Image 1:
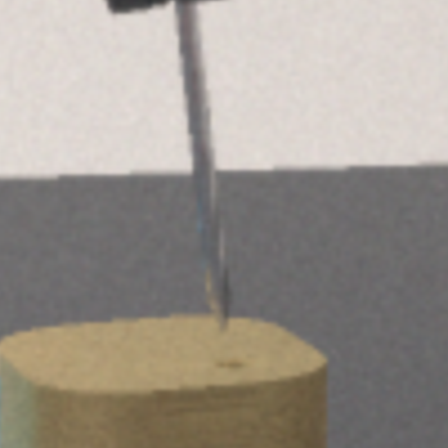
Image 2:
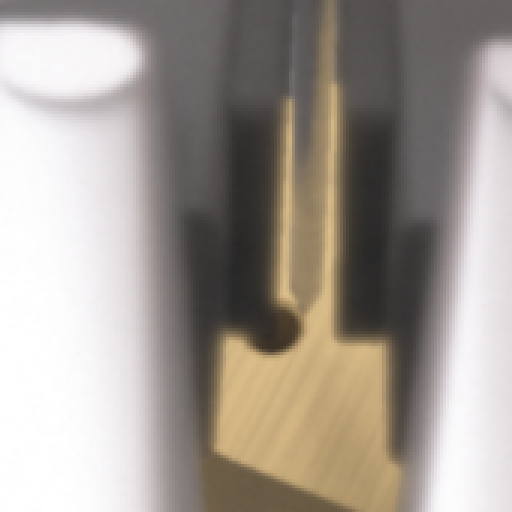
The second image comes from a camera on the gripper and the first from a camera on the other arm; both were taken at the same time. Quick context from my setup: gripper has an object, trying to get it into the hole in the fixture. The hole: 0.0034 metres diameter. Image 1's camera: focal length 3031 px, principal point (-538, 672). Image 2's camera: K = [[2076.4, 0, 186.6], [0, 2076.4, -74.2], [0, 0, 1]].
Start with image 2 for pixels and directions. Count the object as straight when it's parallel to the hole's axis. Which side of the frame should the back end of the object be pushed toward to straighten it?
Left
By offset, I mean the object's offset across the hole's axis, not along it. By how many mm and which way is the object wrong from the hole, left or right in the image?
2 mm right
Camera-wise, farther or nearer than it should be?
Nearer
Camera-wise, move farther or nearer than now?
Farther
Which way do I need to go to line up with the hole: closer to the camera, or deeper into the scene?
Deeper into the scene.
